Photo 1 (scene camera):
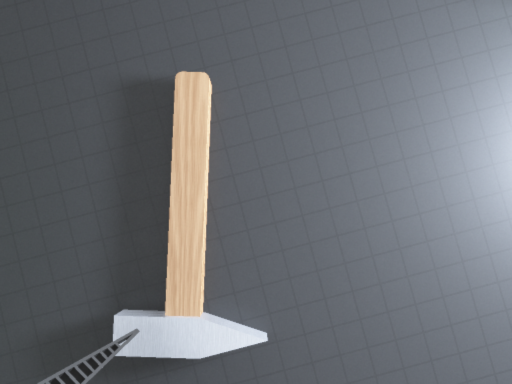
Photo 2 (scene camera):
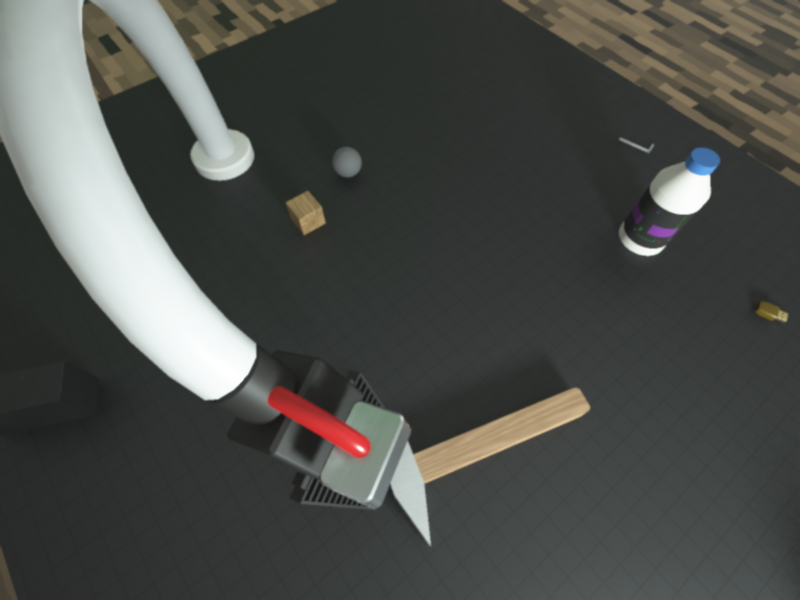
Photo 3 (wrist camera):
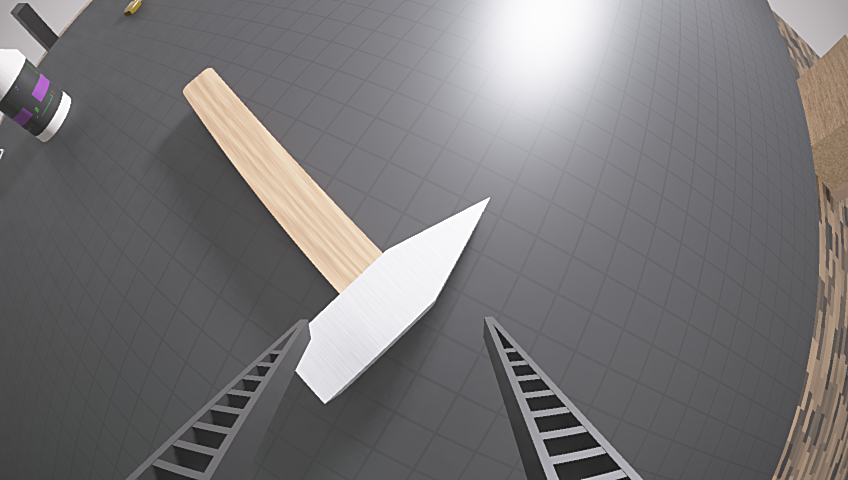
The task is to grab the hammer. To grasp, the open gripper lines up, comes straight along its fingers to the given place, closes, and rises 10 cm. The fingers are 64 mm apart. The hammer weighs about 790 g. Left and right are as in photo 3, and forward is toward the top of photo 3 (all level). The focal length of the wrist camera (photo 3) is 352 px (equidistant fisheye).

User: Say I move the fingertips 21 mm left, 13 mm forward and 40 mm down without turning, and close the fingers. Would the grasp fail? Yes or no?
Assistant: Yes
